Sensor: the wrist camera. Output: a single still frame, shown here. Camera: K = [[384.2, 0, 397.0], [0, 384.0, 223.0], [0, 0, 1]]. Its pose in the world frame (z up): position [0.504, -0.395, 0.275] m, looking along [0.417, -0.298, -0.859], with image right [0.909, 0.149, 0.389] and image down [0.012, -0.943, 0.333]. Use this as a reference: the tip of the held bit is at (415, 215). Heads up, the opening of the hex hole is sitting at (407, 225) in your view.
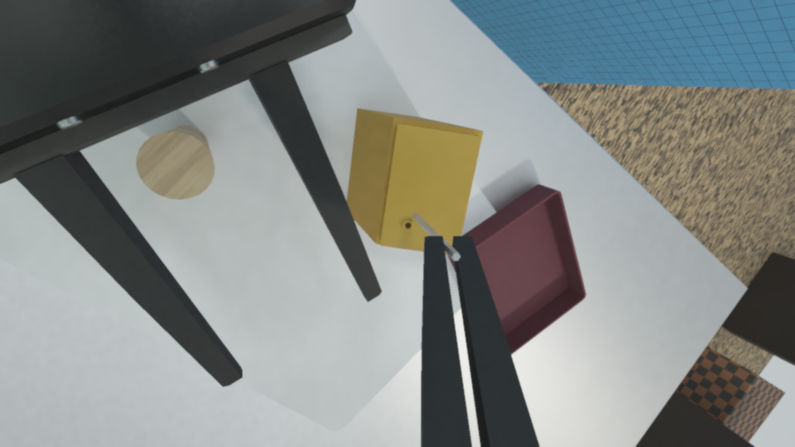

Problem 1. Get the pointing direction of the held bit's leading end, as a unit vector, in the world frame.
[0.29, -0.13, -0.95]
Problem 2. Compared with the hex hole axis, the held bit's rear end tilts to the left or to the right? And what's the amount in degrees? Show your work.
Leading end at (415, 215)
50 mm back along its center line: (435, 235)
If it were straight, that would be at (420, 248)
The difference has a component of 16.3 px to the right
At about 2.39 px/mm, that's 16.3 / 2.39 = 6.8 mm
Its rear end leans asin(6.8 / 50) = 8° that way, so its leading end points to the left
So: 8° right
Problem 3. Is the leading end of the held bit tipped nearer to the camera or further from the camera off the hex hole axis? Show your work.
Leading end at (415, 215)
50 mm back along its center line: (435, 235)
If it were straight, that would be at (420, 248)
The difference has a component of 10.4 px nearer to the camera
At about 2.23 px/mm, that's 10.4 / 2.23 = 4.7 mm
Its rear end leans asin(4.7 / 50) = 5° that way, so its leading end points further from the camera
So: Further
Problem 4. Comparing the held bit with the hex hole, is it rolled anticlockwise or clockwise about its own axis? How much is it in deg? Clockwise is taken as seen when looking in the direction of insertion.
Unclear from this view: probably between 29° clockwise and 14° anticlockwise. I'd look again from closer, or from another side.
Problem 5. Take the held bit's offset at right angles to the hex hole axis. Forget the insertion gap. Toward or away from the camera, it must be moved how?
Away from the camera
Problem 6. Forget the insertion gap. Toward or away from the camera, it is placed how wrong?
Too much toward the camera
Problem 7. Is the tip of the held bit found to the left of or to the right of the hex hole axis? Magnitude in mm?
4.7 mm right
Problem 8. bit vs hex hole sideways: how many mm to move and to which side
4.7 mm, left
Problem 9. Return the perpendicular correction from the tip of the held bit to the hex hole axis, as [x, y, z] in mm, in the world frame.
[-1.8, -10.5, -0.8]
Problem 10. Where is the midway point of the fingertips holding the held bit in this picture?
(447, 240)
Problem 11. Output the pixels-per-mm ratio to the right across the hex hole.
1.7
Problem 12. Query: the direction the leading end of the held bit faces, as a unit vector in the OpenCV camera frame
[-0.12, -0.19, 0.97]
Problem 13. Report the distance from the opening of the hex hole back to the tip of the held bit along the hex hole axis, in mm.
13.0
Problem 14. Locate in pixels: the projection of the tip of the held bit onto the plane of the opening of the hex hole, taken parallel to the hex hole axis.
(414, 209)
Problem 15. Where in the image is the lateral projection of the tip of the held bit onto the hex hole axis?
(408, 232)
